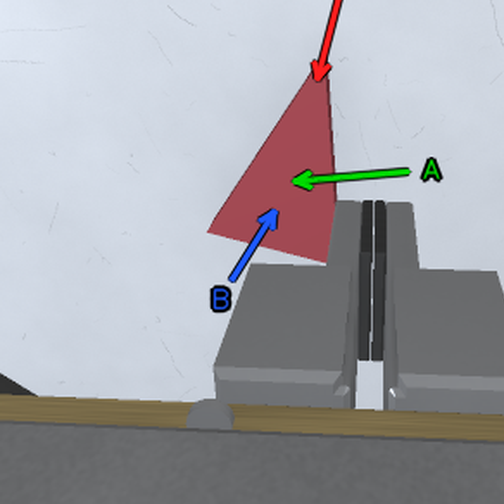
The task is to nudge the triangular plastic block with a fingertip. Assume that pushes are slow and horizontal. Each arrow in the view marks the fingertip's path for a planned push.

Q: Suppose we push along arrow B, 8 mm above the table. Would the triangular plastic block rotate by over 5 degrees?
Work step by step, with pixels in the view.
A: The push goes from [232, 279] to [274, 212].
In the view, it goes mostly up.
The center of mass is at [290, 183].
The push's line passes through the center of mass.
Pushing up, through the center of mass, slides it with almost no turn.
Answer: No.
